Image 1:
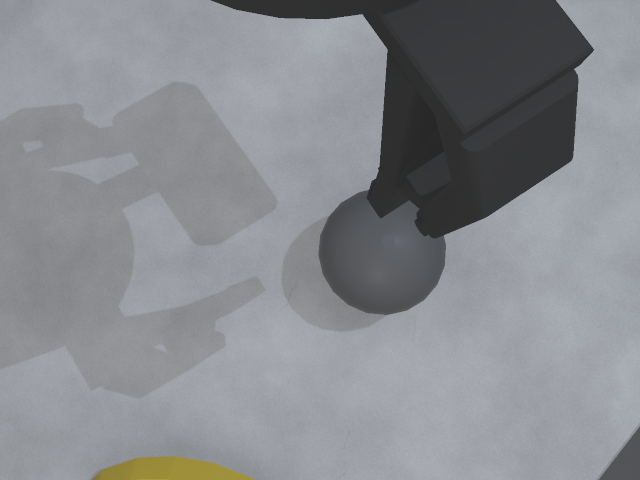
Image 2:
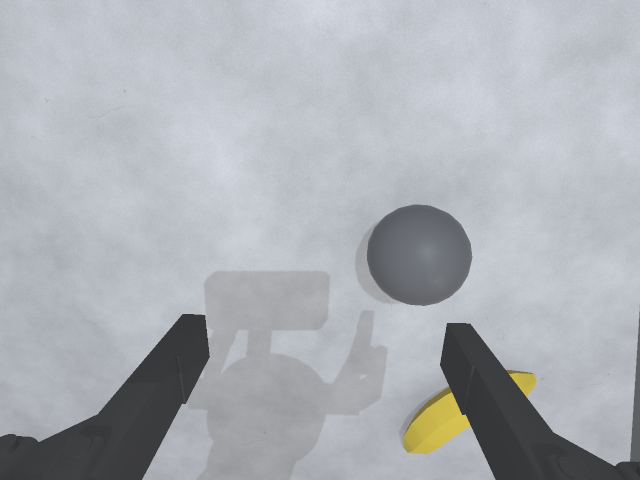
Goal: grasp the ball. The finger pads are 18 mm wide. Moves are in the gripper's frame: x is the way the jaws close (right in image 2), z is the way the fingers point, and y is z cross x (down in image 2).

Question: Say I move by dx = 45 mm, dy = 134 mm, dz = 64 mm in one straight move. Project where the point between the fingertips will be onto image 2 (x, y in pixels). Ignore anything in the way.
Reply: (389, 453)

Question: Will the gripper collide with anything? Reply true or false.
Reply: false
